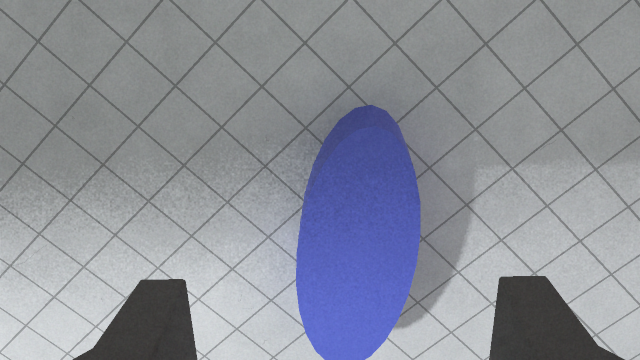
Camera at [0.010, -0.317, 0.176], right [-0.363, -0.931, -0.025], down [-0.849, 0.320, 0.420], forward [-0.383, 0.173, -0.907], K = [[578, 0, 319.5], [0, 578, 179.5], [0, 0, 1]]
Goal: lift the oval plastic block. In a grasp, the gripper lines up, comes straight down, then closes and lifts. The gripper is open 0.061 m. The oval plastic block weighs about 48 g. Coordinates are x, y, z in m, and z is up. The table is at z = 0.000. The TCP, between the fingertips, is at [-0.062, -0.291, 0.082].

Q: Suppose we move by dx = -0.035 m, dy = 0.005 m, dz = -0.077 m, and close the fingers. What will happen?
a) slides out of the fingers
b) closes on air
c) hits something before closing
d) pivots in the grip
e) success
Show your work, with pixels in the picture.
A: Open fingertips: [272, 261] and [448, 259]
Their height above the table: 0.004 m
Way in: clear.
The fingers overlap it by 0.016 m from their tips.
Width at the pads: 0.038 m
Once gripped, the pads press on it head-on.
Weight: about 48 g
Center of mass: [355, 242], 0.011 m horizontally from the middle of where it's gripped
The pads can hold that.
Answer: e

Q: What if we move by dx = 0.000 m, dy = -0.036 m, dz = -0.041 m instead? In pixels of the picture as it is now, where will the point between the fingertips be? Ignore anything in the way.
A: [472, 182]

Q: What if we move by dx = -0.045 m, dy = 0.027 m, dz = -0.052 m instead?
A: [309, 350]
